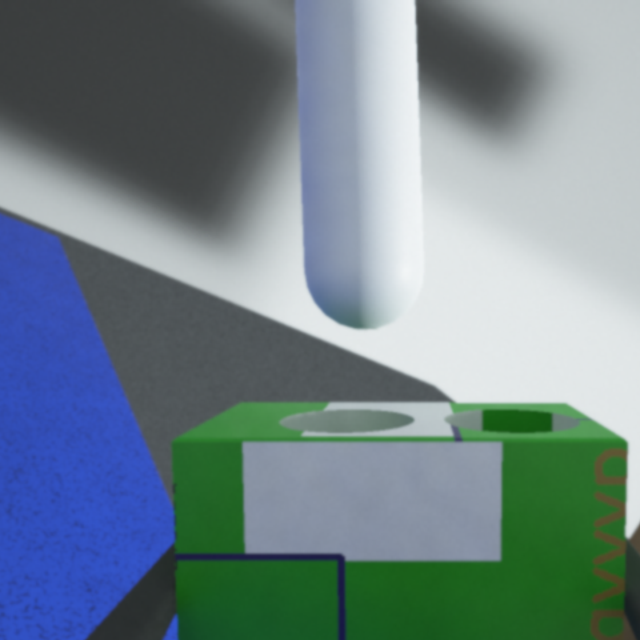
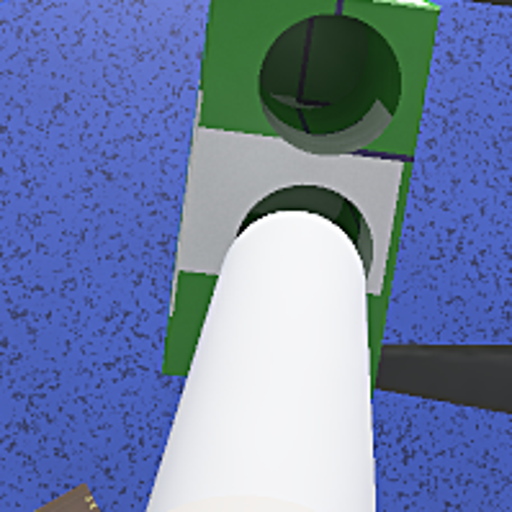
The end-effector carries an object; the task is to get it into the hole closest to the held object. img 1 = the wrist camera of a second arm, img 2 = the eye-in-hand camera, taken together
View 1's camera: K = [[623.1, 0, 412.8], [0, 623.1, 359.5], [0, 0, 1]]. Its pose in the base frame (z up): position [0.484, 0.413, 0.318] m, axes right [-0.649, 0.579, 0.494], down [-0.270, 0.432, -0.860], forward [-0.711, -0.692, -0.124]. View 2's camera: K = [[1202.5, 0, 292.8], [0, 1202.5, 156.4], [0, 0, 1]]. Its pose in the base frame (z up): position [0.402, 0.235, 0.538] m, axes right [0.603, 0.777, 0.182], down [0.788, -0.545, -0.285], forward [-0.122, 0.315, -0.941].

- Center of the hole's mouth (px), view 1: (347, 419)
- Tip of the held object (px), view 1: (366, 328)
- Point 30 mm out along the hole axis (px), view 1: (346, 289)
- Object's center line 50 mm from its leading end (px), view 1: (359, 118)
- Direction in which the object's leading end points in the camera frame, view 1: [0.04, 1.00, -0.02]
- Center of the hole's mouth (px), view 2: (303, 252)
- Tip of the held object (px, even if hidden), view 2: (295, 261)
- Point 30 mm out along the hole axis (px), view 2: (315, 296)
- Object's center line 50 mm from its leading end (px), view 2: (283, 358)
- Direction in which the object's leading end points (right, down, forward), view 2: [0.04, -0.23, 0.97]
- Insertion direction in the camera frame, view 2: [-0.06, -0.22, 0.97]
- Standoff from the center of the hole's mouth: 21.0 mm
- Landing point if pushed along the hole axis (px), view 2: (289, 232)
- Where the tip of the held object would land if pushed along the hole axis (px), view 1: (366, 417)

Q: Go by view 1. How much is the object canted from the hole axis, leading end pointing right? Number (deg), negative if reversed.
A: 1

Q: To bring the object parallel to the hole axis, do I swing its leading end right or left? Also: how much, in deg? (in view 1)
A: Left, 1 deg

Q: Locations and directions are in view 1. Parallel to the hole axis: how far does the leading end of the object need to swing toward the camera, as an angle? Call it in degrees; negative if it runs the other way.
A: -6

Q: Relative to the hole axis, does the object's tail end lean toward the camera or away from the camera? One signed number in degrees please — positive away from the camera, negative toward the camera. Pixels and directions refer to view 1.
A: 6

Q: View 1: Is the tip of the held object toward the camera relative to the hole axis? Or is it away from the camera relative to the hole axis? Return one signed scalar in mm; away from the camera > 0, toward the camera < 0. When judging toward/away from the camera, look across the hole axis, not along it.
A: 3.5

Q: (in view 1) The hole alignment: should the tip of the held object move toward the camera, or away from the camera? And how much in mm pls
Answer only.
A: Toward, 3.5 mm

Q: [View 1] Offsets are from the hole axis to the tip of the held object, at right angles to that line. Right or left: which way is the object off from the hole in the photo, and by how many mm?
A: Right, 4.4 mm

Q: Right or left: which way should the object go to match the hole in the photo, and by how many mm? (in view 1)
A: Left, 4.4 mm

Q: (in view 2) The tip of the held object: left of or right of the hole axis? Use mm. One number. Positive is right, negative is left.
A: -2.2

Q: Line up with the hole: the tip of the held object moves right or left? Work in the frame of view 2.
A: Right

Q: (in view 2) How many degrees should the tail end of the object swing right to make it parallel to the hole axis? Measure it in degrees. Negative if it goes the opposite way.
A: 6

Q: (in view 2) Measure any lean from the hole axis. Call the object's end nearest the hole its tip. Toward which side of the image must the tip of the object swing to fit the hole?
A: Left
